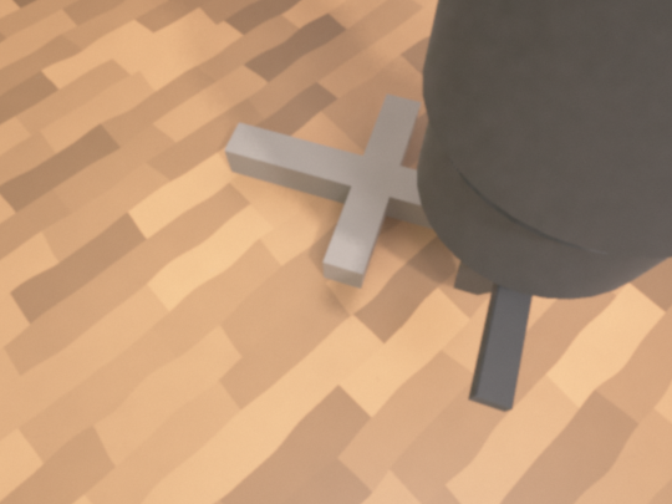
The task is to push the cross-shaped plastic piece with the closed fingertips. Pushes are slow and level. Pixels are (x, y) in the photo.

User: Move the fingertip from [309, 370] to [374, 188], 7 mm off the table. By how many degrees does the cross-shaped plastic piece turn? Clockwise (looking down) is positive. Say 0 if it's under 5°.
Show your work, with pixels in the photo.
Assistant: In the photo, it goes mostly up.
The center of mass is at [374, 186].
The push's line passes through the center of mass.
Pushing up, through the center of mass, slides it with almost no turn.
Answer: 0
